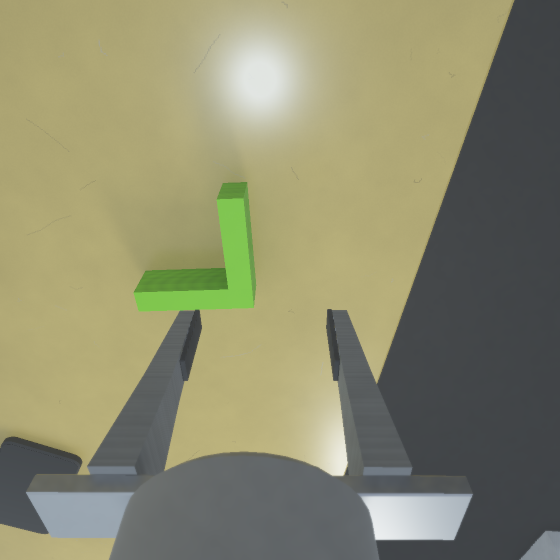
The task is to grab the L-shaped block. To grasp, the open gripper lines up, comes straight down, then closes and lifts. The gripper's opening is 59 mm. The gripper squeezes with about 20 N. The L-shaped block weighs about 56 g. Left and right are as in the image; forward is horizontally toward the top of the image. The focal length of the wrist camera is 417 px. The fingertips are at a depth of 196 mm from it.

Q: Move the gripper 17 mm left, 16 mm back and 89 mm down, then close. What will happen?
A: It's held firmly, and lifts cleanly.
